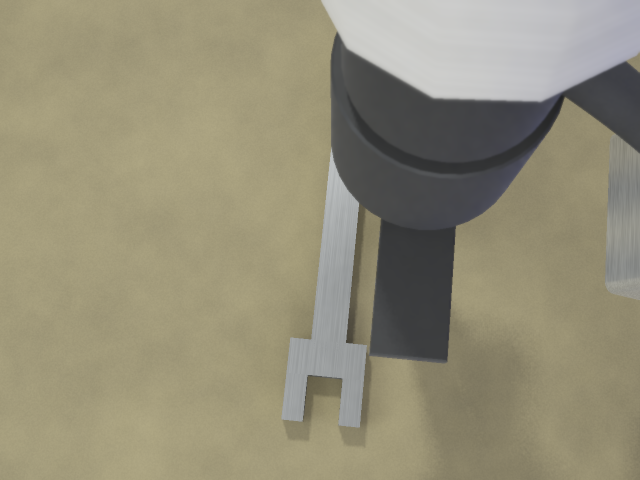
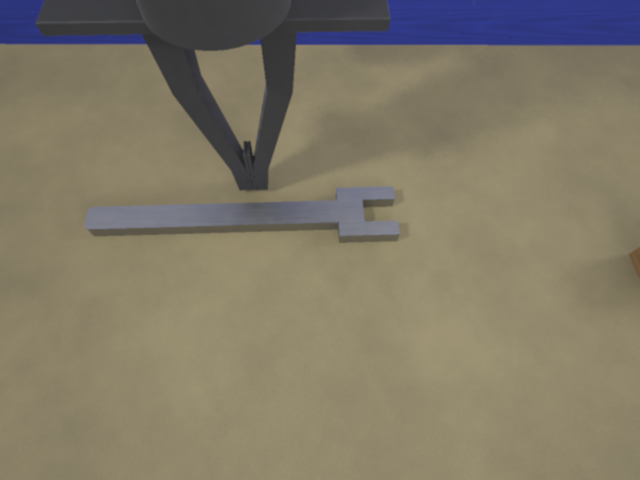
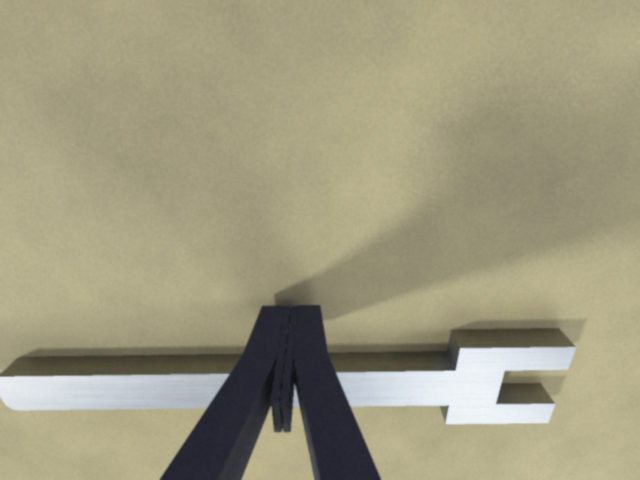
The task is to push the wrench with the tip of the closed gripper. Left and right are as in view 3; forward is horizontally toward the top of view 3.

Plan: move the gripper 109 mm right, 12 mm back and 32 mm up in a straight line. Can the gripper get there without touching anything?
Yes.
